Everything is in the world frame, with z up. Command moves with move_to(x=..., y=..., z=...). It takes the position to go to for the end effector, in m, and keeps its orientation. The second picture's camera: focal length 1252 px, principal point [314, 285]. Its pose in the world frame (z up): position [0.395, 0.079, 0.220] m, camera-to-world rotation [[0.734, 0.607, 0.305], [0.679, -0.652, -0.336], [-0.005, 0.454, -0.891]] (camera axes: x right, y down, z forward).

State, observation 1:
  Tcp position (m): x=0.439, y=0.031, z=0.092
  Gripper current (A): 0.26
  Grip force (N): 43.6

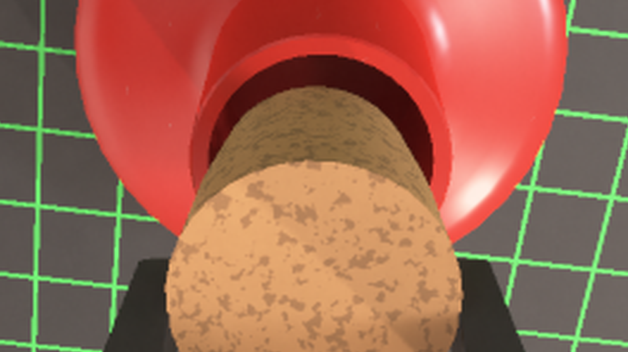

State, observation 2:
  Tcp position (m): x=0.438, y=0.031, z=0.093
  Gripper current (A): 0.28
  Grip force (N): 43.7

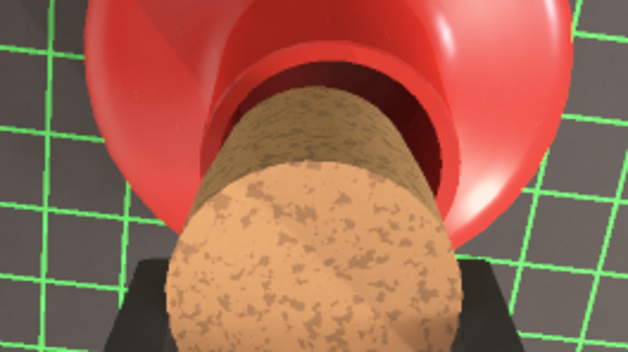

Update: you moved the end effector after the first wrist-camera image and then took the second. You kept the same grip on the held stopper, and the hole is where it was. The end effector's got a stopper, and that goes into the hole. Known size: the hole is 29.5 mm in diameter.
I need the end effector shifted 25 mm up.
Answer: move_to(x=0.438, y=0.031, z=0.118)
